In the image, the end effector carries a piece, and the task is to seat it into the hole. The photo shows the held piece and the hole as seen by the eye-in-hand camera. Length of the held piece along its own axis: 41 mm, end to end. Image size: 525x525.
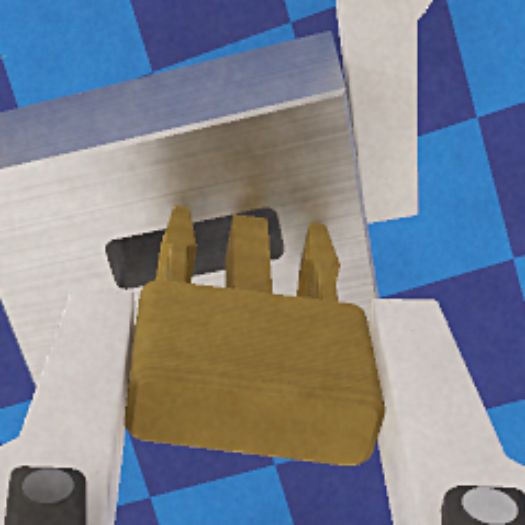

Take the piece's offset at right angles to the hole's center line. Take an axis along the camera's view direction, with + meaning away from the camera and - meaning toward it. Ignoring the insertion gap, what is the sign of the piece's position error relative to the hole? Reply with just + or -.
-

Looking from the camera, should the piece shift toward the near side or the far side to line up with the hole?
Far side

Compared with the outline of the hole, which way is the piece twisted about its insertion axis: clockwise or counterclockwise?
It's twisted clockwise.

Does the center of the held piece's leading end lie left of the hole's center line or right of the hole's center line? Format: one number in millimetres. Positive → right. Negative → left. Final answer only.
7

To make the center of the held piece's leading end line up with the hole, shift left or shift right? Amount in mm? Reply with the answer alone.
left, 7 mm

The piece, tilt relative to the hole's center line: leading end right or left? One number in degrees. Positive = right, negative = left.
0

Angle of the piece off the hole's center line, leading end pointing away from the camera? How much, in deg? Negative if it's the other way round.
0

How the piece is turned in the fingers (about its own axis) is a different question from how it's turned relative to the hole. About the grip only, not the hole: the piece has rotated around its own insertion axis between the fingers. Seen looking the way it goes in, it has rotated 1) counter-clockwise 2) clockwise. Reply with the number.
2

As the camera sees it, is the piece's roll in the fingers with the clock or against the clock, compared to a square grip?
with the clock
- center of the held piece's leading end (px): [245, 237]
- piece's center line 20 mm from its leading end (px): [248, 315]
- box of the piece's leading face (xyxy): [167, 205, 326, 269]
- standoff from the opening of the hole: 0 mm
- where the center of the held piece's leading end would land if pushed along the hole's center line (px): [245, 236]
